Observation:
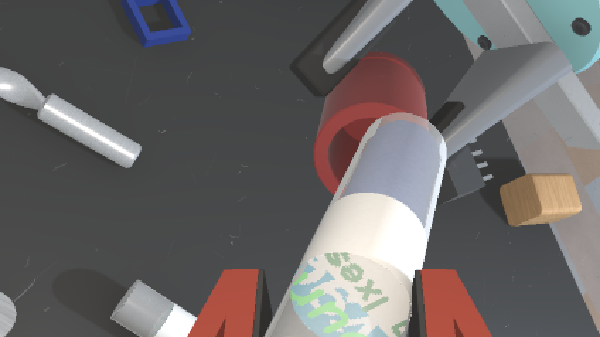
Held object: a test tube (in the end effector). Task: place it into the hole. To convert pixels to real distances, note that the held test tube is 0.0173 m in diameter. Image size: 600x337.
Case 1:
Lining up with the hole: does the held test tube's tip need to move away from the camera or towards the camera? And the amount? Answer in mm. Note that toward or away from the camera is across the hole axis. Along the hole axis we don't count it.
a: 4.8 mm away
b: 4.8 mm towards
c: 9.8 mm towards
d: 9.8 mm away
d

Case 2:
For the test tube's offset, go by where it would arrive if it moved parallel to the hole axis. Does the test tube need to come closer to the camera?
No.

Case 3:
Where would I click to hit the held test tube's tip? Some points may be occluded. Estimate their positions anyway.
(404, 150)

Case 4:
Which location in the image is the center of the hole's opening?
(371, 159)

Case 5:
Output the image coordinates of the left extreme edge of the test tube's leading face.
(366, 147)

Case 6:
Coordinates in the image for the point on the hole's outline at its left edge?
(327, 158)

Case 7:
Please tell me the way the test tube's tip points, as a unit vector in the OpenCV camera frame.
[0.24, -0.56, 0.80]

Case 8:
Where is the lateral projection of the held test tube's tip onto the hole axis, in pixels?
(369, 192)

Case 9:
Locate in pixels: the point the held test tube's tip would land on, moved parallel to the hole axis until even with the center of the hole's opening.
(403, 120)

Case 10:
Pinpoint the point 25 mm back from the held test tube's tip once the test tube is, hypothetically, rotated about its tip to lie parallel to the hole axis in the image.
(405, 217)

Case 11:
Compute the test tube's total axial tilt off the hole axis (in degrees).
10
